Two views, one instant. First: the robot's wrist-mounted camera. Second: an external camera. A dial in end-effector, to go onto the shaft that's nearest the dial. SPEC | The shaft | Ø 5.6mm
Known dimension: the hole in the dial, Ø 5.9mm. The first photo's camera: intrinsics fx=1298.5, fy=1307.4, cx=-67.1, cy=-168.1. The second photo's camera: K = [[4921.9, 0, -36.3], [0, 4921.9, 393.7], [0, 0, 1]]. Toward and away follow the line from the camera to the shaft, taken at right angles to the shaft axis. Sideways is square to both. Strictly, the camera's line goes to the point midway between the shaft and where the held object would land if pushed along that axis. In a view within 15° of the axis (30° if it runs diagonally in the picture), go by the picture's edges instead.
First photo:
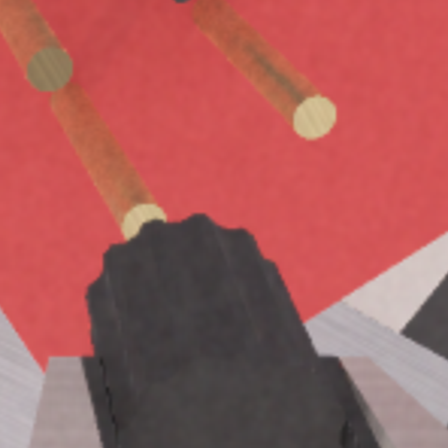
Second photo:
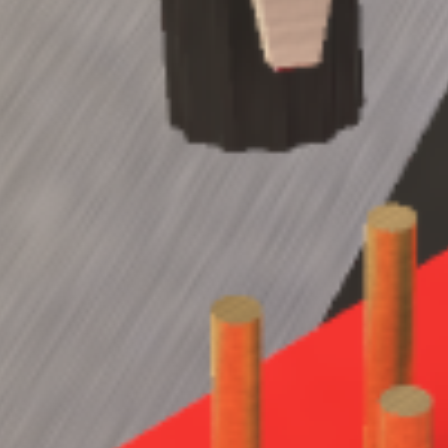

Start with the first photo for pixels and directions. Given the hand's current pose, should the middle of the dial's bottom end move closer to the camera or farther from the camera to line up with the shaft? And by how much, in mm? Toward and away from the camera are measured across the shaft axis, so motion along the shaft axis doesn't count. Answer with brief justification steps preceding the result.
The first photo: leading end at x=183, y=302, shaft at x=144, y=224
The second photo: leading end at x=266, y=113, shaft at x=236, y=309
Let g be the gap along the axis, d the offset away from the first photo's camera, and s the offset to the right in the first photo
s ≈ -0.7 mm
In the first photo it looks 8.7 mm out along the axis: 0.59 g + 0.81 d = 8.7
In the second photo it looks 21.0 mm out along the axis: 0.82 g - 0.4 d - 0.4 s = 21.0
Solving: g = 22.5 mm, d = -5.7 mm
So: farther, 5.7 mm
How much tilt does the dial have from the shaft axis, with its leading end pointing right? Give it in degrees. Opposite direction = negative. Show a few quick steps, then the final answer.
Leading end at x=183, y=302
20 mm back along its center line: x=227, y=434
If it were straight, that would be at x=261, y=431
The difference has a component of 31.0 px left
At about 11.0 px/mm, that's 31.0 / 11.0 = 2.8 mm
Its back end leans asin(2.8 / 20) = 8° that way, so its leading end points right
So: +8
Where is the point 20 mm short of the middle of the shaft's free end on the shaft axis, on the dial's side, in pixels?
x=204, y=322
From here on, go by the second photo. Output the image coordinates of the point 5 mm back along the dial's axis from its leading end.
x=263, y=70
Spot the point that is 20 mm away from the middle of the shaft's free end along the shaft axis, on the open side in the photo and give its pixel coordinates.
x=235, y=155
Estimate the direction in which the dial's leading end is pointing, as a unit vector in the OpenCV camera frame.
[0.08, 0.89, 0.45]
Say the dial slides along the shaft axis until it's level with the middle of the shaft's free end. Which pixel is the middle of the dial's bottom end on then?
x=266, y=286
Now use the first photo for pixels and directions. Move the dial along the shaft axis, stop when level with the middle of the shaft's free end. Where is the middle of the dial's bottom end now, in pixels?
x=119, y=194
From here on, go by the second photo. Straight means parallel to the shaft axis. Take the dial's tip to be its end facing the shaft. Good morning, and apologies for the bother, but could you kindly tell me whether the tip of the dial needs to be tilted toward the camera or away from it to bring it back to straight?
Away
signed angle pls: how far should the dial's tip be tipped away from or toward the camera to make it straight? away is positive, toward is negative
+9°
